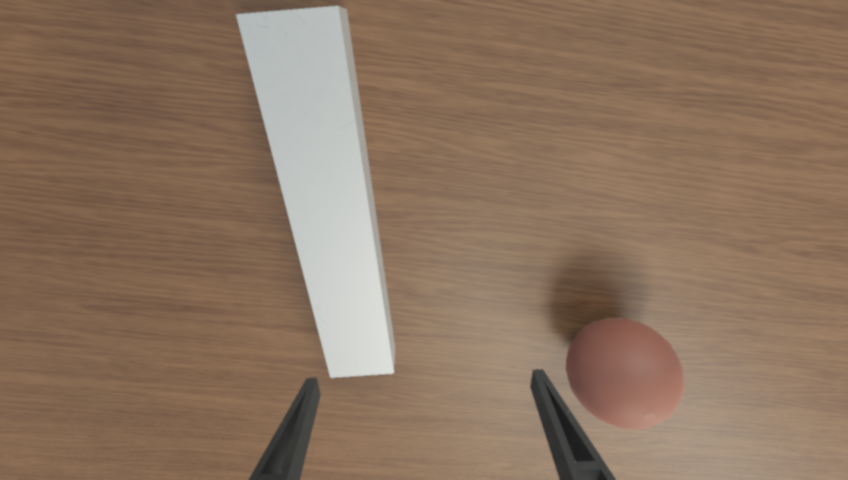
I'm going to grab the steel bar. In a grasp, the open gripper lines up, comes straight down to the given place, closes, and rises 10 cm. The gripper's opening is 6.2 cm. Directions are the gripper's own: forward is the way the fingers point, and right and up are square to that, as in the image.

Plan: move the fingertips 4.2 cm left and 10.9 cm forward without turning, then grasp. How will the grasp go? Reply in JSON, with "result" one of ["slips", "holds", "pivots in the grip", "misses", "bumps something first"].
{"result": "holds"}

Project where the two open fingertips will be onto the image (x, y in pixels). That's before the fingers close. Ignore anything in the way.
[284, 227] and [399, 223]

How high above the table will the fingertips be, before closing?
0.8 cm

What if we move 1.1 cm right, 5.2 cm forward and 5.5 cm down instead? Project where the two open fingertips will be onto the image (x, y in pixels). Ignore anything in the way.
[383, 379] and [513, 374]

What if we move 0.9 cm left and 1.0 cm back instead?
[277, 418] and [509, 409]

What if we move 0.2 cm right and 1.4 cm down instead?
[331, 417] and [532, 409]

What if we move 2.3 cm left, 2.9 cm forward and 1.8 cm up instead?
[261, 280] and [446, 273]
